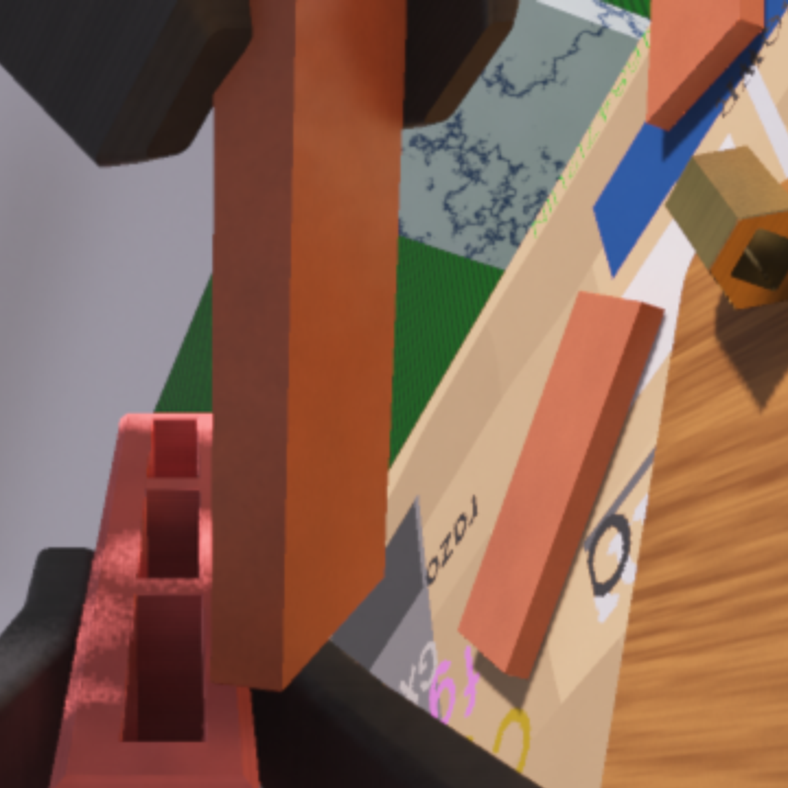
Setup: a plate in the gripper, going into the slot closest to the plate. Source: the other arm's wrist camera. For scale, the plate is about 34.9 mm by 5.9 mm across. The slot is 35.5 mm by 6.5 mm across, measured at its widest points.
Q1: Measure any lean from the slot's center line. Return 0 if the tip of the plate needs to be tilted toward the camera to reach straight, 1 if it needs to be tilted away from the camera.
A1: 1
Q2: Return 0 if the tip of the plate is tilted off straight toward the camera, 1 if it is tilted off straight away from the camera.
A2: 0
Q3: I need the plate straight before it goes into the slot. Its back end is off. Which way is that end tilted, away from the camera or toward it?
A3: Away from the camera.
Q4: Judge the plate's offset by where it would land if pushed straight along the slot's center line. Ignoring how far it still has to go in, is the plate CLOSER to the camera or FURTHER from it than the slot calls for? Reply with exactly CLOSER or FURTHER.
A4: FURTHER
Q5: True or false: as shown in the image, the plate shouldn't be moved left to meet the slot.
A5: False
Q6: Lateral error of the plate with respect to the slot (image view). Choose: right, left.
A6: Right
